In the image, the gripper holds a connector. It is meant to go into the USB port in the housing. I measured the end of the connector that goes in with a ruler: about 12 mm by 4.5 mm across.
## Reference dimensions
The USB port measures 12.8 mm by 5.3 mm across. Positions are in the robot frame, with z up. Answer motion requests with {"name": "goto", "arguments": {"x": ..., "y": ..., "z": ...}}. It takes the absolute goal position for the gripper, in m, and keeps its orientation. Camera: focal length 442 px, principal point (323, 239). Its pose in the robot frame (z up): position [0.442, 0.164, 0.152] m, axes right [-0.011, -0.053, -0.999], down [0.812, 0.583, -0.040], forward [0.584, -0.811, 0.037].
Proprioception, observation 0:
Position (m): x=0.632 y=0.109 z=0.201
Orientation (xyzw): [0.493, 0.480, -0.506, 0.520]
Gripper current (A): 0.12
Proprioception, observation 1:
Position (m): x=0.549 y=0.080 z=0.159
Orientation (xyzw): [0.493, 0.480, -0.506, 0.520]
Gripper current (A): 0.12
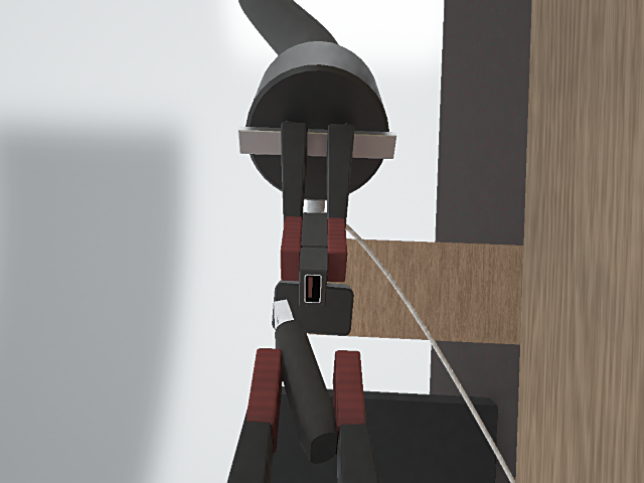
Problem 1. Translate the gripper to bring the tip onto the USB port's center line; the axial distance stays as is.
{"name": "goto", "arguments": {"x": 0.549, "y": 0.079, "z": 0.149}}
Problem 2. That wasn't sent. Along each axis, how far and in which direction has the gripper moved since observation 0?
x=-0.083 y=-0.029 z=-0.042
